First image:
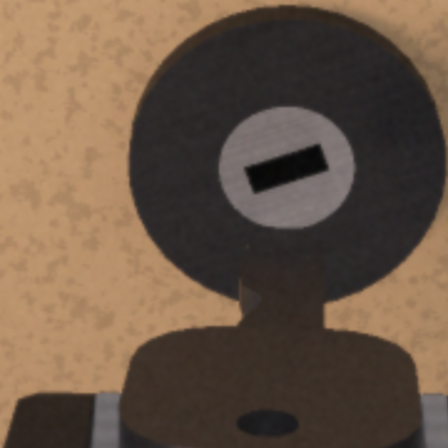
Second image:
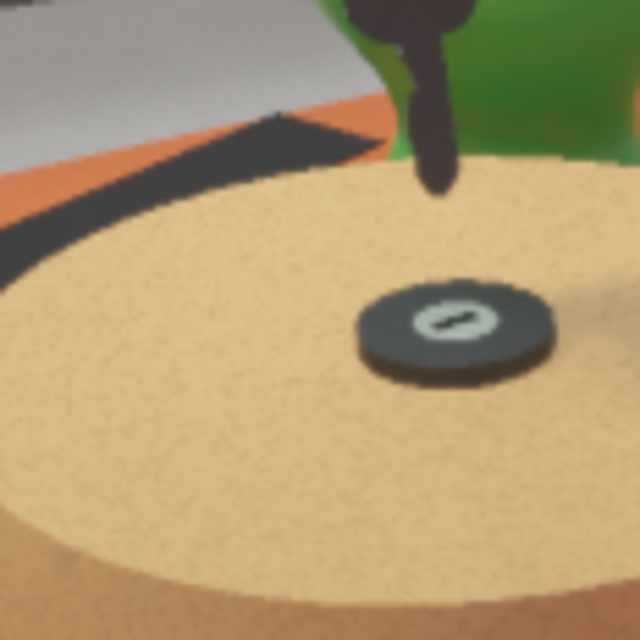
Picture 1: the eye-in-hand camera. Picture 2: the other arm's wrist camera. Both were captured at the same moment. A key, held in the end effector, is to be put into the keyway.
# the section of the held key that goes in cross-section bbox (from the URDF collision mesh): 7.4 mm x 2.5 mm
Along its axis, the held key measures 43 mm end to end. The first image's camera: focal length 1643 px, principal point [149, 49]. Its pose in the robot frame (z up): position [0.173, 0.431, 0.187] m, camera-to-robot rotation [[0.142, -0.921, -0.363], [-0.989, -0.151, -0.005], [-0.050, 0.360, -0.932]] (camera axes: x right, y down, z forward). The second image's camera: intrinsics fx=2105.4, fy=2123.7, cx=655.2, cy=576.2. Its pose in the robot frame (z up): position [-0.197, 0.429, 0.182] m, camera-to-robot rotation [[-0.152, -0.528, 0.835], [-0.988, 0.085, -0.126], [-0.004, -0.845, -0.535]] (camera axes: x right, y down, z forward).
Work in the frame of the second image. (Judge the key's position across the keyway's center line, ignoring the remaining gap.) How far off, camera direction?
2 mm too far from the camera.

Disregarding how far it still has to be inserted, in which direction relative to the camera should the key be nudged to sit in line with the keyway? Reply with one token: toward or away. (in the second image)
toward

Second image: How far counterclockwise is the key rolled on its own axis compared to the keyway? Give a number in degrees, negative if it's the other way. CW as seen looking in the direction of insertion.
-19

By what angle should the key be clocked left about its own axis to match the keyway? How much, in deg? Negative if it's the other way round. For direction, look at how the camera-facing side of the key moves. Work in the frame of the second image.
-19

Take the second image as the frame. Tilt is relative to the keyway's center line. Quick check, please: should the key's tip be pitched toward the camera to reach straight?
No

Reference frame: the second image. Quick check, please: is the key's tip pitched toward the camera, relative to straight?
Yes
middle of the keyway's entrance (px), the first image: [286, 168]
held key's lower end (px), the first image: [282, 240]
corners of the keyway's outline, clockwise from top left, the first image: [243, 167], [319, 142], [330, 170], [253, 194]
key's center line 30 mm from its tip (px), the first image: [272, 385]
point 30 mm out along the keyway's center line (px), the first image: [296, 324]
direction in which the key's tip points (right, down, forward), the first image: [0.10, -0.22, 0.97]
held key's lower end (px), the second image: [438, 195]
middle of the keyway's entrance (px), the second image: [455, 321]
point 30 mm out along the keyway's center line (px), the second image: [444, 137]
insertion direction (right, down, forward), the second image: [0.00, 0.84, 0.53]
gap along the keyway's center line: 20 mm
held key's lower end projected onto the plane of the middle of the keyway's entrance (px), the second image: [445, 315]
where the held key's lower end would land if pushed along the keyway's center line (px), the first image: [276, 146]
